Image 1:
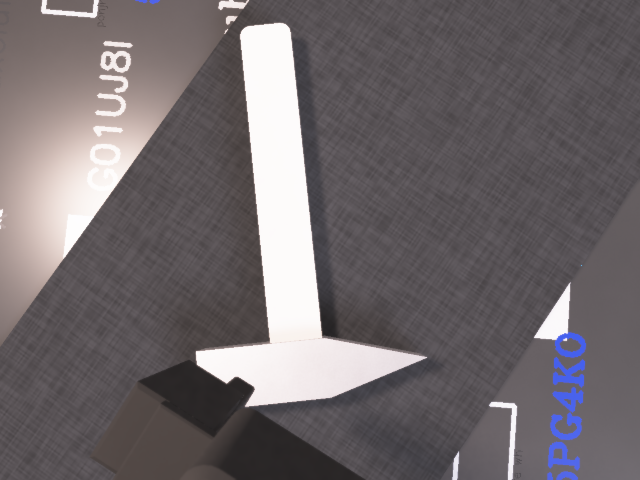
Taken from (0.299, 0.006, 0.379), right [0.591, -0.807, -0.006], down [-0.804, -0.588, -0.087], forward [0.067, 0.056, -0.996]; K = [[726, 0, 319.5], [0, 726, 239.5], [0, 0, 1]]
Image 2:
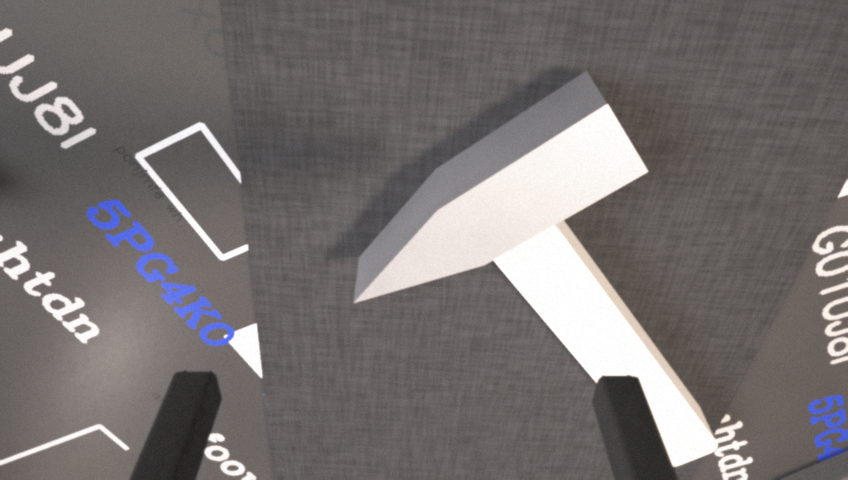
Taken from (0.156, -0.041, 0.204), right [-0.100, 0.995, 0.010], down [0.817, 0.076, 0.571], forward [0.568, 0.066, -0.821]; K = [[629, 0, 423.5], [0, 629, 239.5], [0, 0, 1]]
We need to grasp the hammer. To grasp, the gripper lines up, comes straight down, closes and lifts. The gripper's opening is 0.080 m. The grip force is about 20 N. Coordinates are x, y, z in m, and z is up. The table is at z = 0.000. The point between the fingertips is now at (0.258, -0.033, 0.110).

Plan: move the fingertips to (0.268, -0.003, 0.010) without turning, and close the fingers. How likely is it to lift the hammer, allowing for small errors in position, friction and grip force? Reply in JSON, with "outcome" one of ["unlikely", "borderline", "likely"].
{"outcome": "borderline"}

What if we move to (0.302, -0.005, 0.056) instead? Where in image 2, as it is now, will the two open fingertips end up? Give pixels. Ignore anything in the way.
(359, 353) and (601, 355)

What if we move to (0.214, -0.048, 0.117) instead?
(89, 223) and (578, 229)
